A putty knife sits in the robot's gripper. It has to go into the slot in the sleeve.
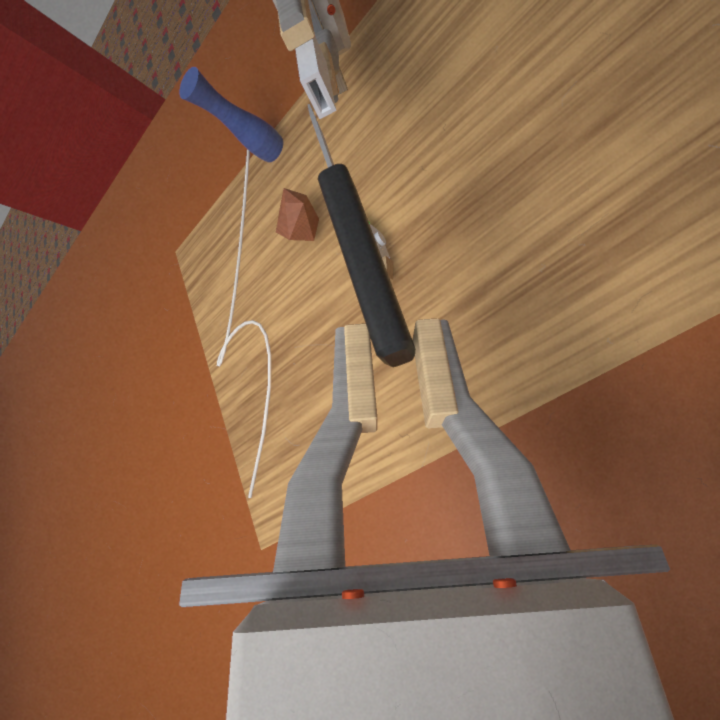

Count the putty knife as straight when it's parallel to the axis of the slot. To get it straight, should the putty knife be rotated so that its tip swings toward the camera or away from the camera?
Away from the camera

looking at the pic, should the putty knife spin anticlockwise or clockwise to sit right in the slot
anticlockwise

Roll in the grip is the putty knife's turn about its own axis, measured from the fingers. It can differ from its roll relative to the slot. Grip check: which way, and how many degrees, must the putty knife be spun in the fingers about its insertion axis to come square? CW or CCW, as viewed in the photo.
CW 15°

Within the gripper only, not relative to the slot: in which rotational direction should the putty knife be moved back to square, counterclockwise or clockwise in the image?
Clockwise

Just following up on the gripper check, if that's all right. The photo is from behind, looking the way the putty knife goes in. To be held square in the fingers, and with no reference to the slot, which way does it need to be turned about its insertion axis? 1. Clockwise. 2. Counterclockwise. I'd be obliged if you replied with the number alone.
1

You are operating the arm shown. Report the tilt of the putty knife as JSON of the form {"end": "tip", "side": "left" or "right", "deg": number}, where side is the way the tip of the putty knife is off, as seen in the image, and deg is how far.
{"end": "tip", "side": "left", "deg": 8}

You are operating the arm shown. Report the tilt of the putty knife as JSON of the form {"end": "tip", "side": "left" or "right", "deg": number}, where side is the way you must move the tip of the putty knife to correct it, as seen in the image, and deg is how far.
{"end": "tip", "side": "right", "deg": 8}

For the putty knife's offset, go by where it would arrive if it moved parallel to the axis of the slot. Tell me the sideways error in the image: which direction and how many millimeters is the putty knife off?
Left, 4.1 mm

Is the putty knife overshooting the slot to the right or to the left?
left

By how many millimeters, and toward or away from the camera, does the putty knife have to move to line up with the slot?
3.2 mm away from the camera.
